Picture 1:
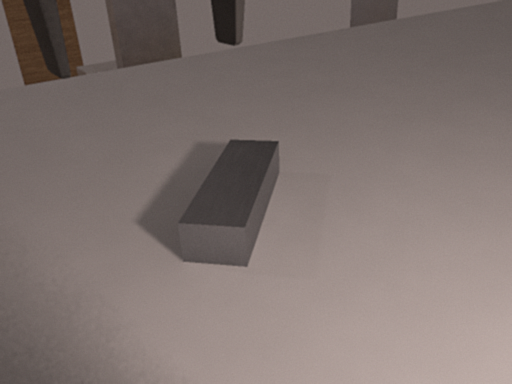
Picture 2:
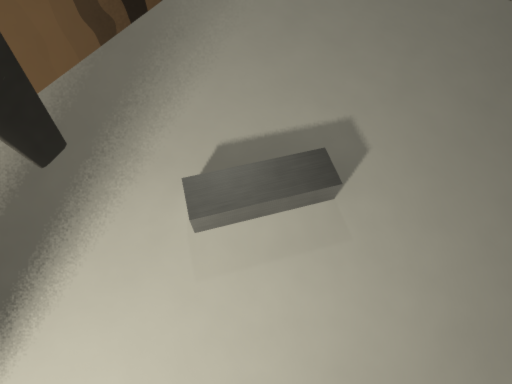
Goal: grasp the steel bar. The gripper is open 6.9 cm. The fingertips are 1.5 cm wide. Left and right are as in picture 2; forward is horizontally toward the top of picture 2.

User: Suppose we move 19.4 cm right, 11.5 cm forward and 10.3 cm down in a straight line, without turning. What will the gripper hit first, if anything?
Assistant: Nothing
